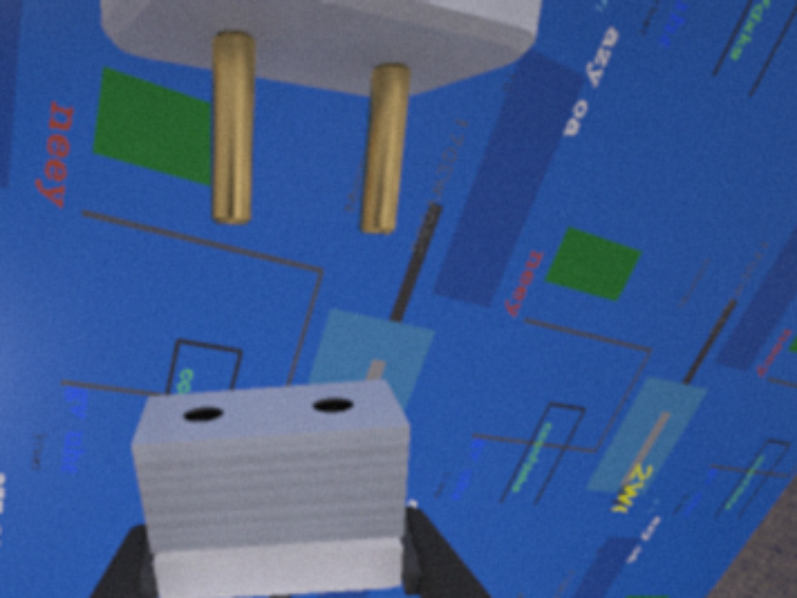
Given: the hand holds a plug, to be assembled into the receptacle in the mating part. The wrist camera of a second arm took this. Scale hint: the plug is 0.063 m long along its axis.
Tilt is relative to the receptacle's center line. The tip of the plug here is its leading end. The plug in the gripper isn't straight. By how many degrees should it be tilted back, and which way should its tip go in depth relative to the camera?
11°, tip away from the camera
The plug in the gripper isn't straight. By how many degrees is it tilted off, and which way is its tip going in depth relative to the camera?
11°, tip toward the camera
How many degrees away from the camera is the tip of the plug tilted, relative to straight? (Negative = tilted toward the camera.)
-11°
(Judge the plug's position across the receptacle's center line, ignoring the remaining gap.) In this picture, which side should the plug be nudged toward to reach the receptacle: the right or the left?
It should be nudged toward the left.
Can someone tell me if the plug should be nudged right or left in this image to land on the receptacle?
It should be nudged left.
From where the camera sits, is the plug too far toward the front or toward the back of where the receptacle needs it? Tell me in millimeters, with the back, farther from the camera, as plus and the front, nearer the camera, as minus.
-9.6 mm
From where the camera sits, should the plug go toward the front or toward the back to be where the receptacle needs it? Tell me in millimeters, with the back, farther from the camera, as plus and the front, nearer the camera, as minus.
+9.6 mm
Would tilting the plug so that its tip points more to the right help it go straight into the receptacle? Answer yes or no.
yes
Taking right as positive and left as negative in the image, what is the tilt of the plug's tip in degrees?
-6°
